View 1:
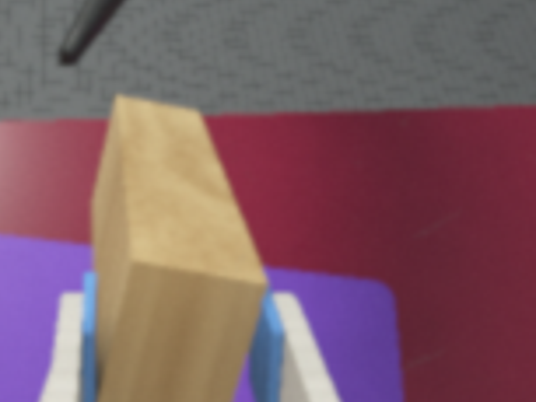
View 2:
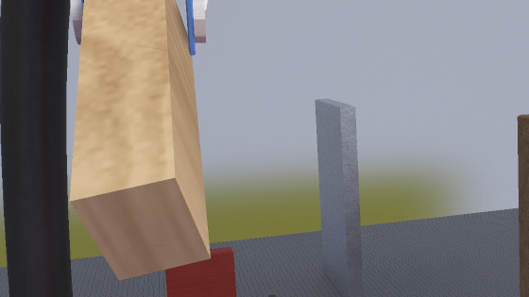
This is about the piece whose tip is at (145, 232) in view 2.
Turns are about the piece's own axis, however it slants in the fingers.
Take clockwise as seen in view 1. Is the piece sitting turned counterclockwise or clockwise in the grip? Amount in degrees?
clockwise, 12°
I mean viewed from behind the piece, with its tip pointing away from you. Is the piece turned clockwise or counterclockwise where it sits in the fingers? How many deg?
clockwise, 12°
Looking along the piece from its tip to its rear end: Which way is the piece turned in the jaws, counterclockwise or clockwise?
counterclockwise
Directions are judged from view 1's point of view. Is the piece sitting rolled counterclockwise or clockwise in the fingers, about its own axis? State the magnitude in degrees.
clockwise, 12°
